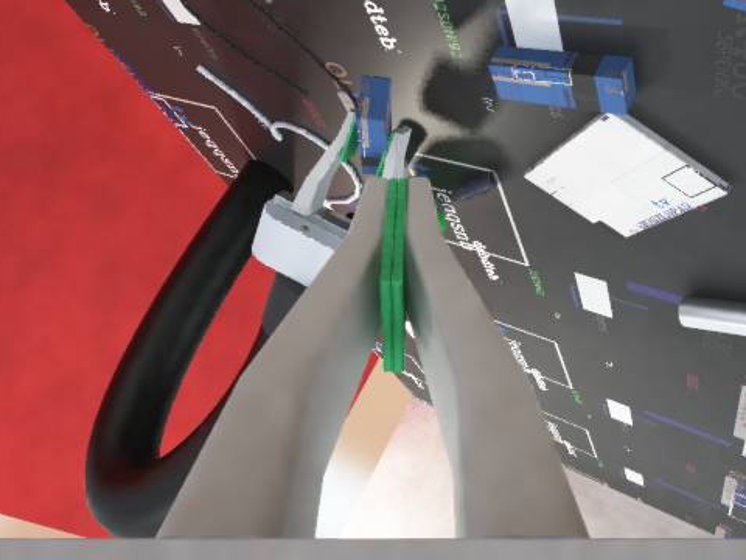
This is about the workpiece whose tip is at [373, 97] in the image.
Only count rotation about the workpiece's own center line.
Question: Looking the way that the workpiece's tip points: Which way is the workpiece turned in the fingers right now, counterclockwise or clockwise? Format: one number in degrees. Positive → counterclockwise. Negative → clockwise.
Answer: -22

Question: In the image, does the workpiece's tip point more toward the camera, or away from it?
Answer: toward

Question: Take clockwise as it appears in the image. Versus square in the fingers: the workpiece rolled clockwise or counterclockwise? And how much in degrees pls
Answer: counterclockwise, 22 degrees

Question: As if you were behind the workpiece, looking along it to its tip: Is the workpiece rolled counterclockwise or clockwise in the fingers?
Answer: clockwise

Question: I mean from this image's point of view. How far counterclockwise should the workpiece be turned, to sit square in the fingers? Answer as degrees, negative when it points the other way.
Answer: -22
